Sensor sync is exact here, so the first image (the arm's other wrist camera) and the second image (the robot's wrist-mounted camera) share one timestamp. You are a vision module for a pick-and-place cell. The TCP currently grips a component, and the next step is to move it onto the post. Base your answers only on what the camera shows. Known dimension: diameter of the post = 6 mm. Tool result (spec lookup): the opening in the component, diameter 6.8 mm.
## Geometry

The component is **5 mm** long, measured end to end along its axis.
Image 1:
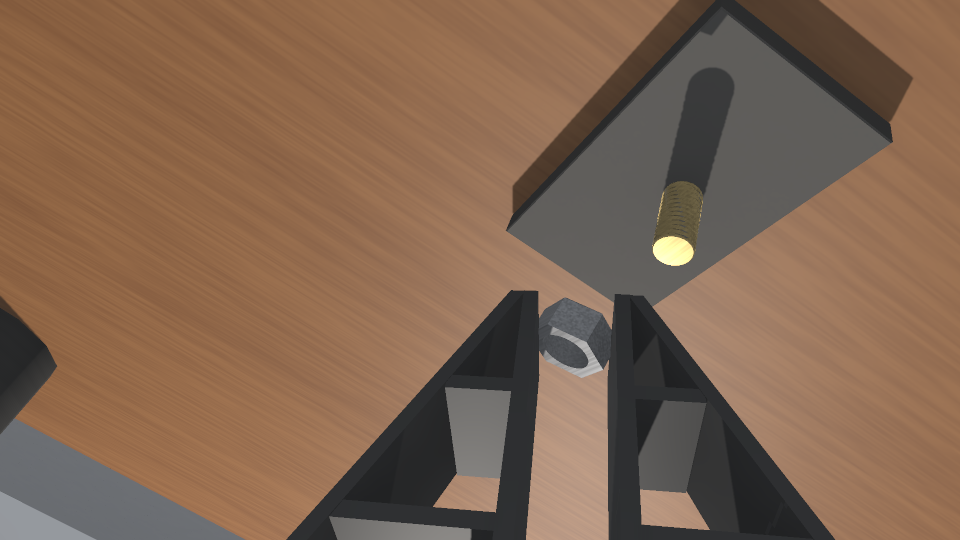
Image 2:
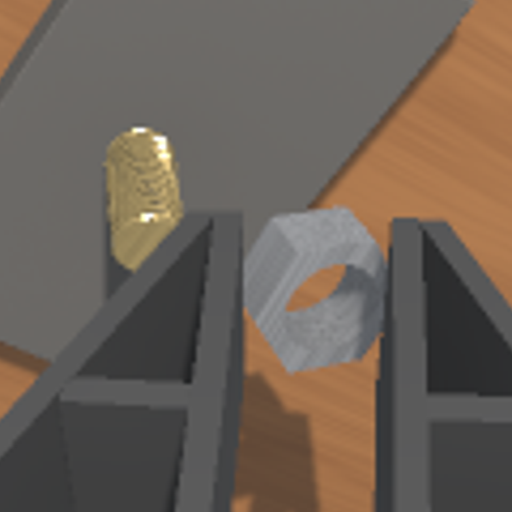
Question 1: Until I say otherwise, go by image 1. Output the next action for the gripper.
Swing the component's rear end 13 degrees right and 8 degrees to the near side, pivoting on its leading end. Shift the component 9.8 mm right and 6.5 mm to the near side. Then slide it straight on.

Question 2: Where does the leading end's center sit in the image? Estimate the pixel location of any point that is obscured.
[581, 323]

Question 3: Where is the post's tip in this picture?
[673, 251]

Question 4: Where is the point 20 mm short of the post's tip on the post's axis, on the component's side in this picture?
[652, 364]

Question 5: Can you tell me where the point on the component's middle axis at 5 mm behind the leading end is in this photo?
[565, 351]

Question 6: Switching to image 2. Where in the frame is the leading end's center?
[302, 269]

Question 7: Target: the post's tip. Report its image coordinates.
[149, 246]

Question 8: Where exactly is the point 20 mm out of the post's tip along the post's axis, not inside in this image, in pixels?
[167, 431]

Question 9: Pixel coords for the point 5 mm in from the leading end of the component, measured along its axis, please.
[330, 307]

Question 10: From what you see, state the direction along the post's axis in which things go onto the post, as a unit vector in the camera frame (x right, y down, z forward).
[-0.05, -0.58, 0.81]

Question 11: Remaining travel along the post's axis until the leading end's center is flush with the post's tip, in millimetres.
11.0 mm

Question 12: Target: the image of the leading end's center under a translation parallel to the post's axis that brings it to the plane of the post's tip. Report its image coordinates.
[281, 177]

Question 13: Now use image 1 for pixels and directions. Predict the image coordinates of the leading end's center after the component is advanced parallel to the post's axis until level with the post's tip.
[597, 268]

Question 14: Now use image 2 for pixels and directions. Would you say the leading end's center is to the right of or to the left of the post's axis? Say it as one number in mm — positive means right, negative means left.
10.9

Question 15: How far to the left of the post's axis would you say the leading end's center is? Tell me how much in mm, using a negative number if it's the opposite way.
-10.9
